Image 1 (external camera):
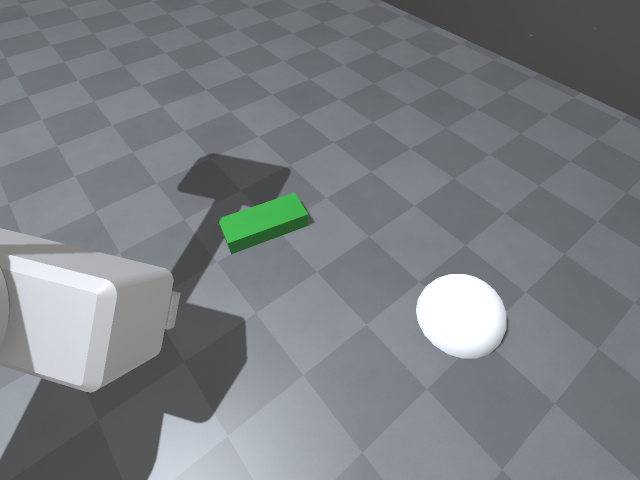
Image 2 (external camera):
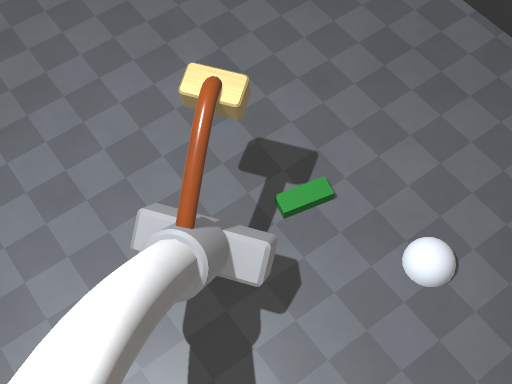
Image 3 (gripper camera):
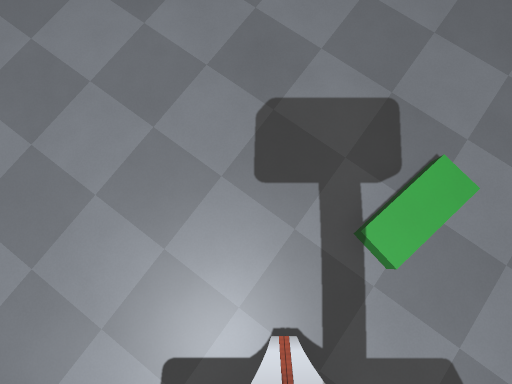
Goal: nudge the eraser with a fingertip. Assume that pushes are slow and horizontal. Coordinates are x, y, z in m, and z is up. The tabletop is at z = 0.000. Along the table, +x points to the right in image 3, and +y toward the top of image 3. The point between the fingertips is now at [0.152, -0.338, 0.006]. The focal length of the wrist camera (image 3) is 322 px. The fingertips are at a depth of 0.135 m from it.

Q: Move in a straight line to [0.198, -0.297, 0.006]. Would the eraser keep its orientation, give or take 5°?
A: Yes
